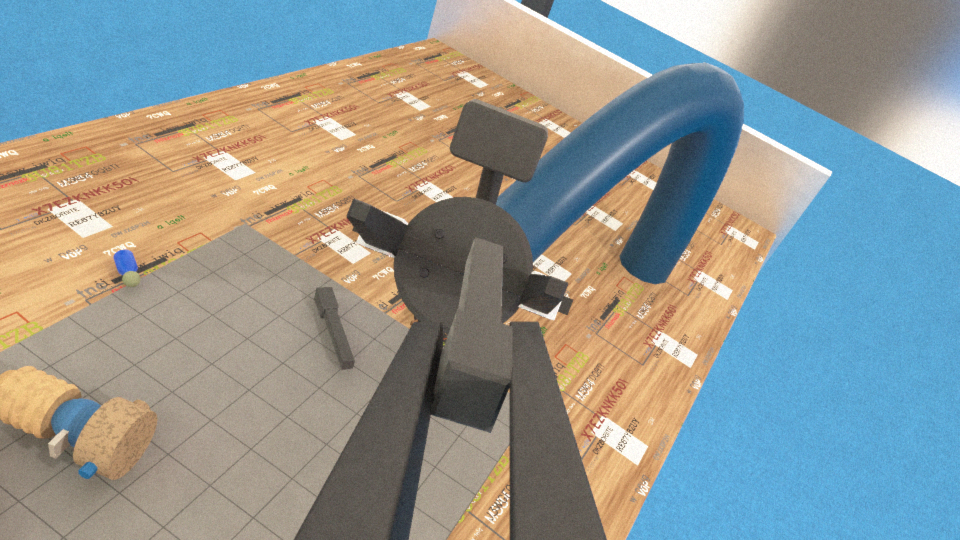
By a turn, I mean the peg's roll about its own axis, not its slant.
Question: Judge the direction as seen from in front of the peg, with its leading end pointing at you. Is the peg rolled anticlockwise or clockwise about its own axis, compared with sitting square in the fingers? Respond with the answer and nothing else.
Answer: Anticlockwise
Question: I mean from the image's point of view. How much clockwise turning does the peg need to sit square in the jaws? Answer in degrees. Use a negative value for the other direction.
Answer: -19.9
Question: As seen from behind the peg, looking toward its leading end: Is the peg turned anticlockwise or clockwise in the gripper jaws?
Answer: Clockwise
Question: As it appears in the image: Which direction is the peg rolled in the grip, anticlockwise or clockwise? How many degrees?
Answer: Clockwise, 19.9 deg
